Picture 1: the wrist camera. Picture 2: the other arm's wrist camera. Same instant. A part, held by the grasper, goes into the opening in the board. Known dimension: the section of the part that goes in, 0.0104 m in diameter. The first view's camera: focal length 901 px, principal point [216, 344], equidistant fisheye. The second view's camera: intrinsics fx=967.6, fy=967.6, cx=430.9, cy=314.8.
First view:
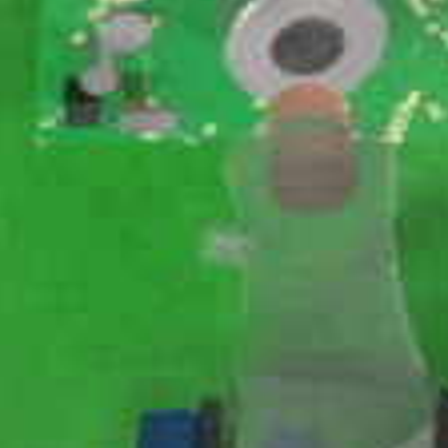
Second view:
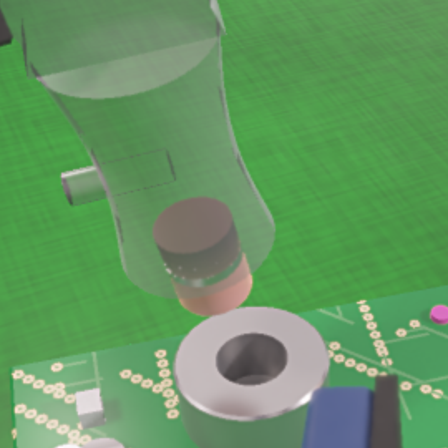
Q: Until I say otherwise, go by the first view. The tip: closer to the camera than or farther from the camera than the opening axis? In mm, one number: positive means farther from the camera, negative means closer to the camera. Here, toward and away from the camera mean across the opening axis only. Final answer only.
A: -3
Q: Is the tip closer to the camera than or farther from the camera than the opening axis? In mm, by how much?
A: closer, 3 mm
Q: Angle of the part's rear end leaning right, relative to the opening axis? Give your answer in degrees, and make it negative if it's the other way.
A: -9.2
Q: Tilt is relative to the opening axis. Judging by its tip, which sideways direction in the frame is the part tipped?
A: Right
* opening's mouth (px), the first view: [308, 47]
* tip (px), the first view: [306, 112]
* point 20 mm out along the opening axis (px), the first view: [345, 147]
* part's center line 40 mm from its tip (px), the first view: [328, 392]
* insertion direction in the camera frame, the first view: [-0.16, -0.84, 0.52]
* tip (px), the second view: [215, 289]
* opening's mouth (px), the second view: [251, 358]
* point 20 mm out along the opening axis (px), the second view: [242, 259]
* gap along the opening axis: 15 mm
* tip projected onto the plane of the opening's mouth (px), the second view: [224, 359]
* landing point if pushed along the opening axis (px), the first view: [282, 41]
